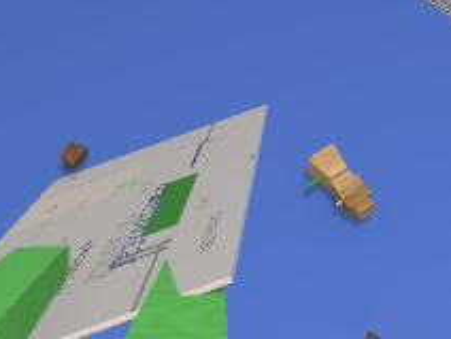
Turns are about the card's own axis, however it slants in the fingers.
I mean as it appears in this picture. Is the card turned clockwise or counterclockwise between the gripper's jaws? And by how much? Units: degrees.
Counterclockwise, 18°
